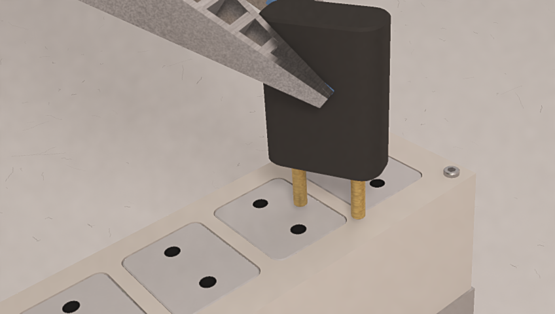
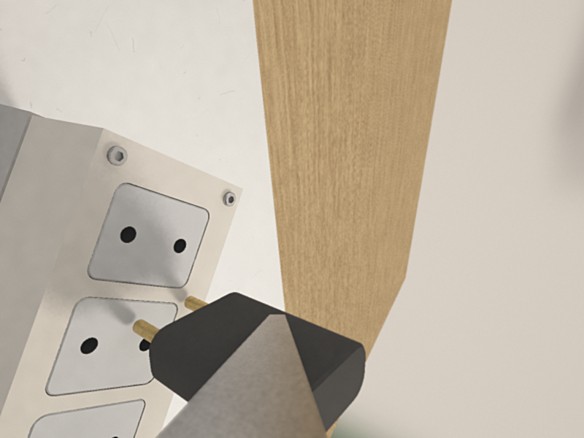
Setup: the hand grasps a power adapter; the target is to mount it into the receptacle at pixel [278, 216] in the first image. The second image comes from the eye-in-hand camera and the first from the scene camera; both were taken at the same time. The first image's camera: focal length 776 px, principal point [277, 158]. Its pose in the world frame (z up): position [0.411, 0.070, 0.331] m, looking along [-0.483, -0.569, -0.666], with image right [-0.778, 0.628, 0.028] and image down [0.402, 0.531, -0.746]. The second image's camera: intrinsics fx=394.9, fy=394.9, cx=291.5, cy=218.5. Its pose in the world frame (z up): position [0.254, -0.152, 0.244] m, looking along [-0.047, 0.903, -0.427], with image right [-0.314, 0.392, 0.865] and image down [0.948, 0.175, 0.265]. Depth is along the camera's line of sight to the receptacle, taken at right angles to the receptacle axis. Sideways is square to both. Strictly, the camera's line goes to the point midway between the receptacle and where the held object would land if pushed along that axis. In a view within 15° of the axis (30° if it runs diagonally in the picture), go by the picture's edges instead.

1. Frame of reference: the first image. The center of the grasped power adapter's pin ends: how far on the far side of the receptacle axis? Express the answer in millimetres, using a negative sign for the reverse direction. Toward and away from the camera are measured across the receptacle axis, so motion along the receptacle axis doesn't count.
-2.1
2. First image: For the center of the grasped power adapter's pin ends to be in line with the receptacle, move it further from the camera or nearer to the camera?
Further
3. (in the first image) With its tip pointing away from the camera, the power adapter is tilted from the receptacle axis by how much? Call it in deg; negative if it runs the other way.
-1
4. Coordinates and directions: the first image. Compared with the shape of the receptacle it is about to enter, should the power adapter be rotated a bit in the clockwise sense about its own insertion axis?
Yes
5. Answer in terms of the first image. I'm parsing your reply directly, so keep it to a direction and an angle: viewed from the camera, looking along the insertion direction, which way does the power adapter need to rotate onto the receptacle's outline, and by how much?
clockwise 27°
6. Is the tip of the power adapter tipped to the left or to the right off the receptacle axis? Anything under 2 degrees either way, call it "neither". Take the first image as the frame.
Left
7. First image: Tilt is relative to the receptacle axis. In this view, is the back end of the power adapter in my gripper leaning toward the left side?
No
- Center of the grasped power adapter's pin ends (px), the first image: [329, 210]
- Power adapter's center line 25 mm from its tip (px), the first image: [327, 139]
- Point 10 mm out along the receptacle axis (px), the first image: [275, 189]
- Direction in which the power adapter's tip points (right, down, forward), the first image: [0.06, 0.85, 0.52]
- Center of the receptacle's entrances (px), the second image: [119, 344]
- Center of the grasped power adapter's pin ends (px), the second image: [164, 312]
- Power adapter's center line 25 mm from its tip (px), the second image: [216, 340]
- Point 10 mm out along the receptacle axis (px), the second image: [137, 359]
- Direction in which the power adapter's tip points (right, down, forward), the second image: [-0.79, -0.18, 0.59]
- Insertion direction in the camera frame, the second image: [-0.77, -0.22, 0.60]
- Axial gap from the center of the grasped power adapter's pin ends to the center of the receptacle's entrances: 1.9 mm
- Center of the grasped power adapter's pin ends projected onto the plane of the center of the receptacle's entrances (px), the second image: [161, 310]
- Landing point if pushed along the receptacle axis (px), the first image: [329, 215]
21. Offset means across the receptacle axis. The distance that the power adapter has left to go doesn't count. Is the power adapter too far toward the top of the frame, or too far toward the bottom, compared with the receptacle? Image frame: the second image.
Too far toward the top
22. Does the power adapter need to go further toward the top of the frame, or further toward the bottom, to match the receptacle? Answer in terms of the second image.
Further toward the bottom
